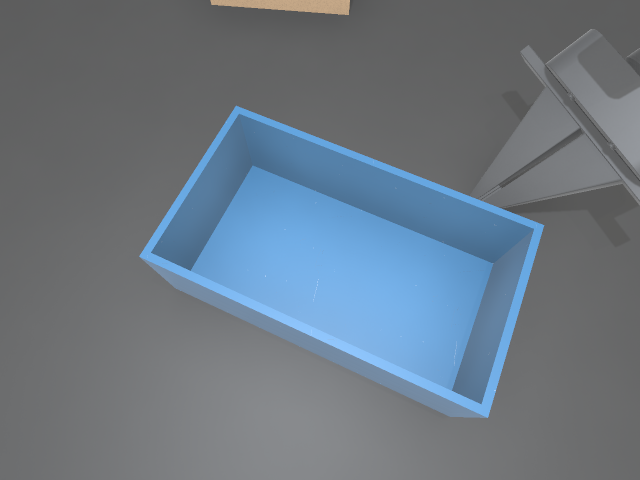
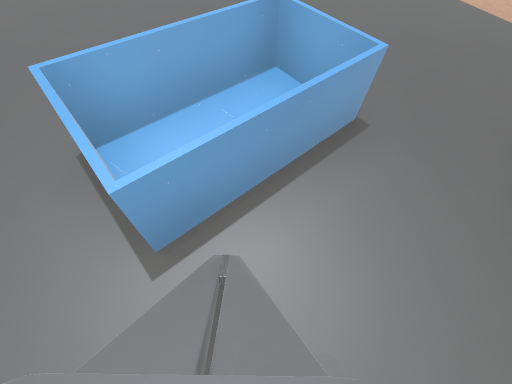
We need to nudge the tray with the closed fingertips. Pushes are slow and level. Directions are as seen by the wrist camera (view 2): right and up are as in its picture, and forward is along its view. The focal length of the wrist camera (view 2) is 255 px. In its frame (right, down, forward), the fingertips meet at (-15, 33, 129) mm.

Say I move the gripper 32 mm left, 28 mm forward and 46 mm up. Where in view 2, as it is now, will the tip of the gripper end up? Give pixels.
(179, 172)

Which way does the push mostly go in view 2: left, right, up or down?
up

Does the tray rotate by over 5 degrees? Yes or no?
Yes
